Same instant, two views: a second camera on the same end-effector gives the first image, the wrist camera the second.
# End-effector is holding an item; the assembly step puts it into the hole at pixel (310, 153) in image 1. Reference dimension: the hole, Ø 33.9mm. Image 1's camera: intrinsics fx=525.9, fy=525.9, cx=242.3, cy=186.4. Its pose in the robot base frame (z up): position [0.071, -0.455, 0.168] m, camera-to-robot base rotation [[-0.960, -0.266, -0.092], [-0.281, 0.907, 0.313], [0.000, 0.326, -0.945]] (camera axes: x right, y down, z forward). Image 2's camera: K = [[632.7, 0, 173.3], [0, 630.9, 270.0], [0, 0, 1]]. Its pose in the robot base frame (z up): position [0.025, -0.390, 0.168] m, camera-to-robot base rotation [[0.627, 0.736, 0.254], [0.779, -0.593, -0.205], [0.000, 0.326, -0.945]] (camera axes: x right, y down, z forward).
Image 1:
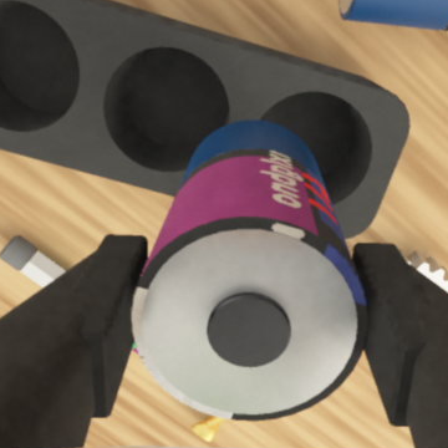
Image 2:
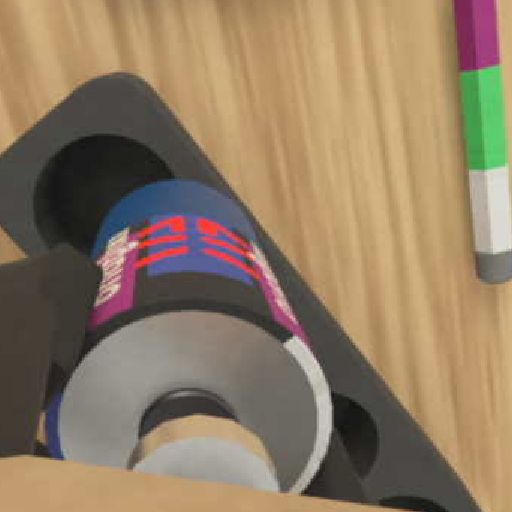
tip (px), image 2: [175, 258]
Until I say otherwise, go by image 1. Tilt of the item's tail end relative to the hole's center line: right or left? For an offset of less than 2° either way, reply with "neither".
neither
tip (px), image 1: [252, 185]
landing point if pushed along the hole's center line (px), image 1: [251, 165]
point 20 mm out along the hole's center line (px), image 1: [320, 175]
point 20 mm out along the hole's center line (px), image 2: [97, 233]
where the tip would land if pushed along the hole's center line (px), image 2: [175, 236]
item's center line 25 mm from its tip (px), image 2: [179, 306]
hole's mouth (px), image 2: [107, 209]
